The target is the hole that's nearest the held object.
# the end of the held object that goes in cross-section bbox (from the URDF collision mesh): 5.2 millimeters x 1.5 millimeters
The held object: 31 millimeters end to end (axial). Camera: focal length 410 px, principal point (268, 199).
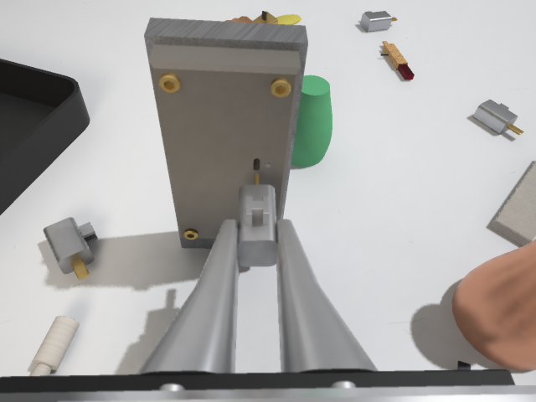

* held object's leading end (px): (256, 178)
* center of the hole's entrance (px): (256, 164)
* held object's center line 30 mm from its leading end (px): (257, 251)
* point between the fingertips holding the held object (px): (257, 233)
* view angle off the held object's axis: 47°
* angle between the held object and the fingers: 3°
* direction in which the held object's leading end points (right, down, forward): [-0.03, -0.76, 0.65]
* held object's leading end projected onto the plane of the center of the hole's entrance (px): (256, 169)
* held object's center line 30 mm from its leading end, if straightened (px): (256, 250)
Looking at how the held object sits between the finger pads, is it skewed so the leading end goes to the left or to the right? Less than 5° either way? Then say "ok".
ok
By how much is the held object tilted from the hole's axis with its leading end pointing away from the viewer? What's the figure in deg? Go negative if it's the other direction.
0
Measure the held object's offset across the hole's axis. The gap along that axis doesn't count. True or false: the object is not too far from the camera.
False
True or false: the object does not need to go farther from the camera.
True
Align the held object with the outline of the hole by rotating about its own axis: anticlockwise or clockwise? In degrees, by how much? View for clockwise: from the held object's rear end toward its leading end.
clockwise, 2°
